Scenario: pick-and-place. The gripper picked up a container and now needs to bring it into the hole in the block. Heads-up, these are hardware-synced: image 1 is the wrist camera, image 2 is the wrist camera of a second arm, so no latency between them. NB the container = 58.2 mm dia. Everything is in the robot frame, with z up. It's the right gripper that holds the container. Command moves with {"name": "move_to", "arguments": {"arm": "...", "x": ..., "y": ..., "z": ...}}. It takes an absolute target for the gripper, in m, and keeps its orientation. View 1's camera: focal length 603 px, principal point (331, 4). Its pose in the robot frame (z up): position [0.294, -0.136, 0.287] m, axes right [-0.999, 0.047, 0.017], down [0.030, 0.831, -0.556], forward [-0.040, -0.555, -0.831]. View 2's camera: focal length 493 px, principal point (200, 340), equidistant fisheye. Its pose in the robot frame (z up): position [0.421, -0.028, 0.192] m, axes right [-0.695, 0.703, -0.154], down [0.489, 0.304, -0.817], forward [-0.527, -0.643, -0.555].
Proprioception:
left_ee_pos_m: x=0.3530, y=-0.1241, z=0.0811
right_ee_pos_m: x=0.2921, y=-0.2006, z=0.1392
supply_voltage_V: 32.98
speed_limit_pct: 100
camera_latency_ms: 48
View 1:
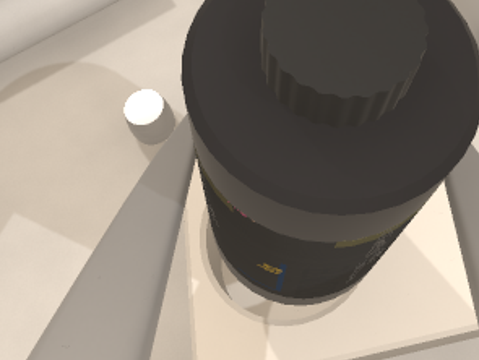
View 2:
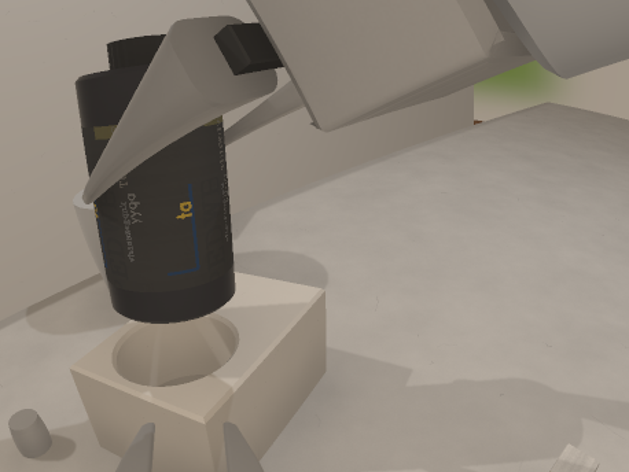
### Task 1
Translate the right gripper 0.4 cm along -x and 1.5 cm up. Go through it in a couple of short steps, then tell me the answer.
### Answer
Now at x=0.2921, y=-0.2006, z=0.1392
Move by x=-0.0040, y=0.0000, z=0.0150
x: 0.2921 - 0.0040 = 0.2881
y: -0.2006 + 0.0000 = -0.2006
z: 0.1392 + 0.0150 = 0.1542
Answer: {"name": "move_to", "arguments": {"arm": "right", "x": 0.2881, "y": -0.2006, "z": 0.1542}}
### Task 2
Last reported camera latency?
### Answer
48 ms
